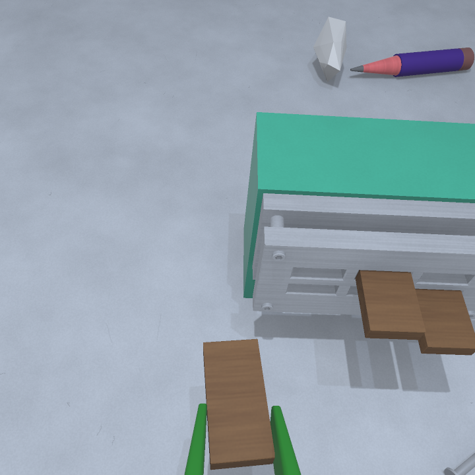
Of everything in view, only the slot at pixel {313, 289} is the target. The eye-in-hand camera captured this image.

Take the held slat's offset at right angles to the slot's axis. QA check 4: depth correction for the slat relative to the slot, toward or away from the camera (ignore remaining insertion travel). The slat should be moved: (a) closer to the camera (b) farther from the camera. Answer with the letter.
b

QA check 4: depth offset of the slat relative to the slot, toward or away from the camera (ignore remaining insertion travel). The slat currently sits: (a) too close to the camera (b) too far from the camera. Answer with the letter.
a

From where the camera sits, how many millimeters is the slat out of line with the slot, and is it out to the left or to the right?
31.3 mm, to the left

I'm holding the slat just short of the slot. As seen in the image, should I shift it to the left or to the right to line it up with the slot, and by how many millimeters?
To the right, 31.3 mm

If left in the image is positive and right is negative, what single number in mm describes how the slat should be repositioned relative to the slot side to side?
-31.3 mm

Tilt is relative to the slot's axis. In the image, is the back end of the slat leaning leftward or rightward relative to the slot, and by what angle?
Rightward, 7°

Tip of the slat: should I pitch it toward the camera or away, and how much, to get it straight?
Toward, 4°

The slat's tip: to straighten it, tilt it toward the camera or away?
Toward, by 4°.
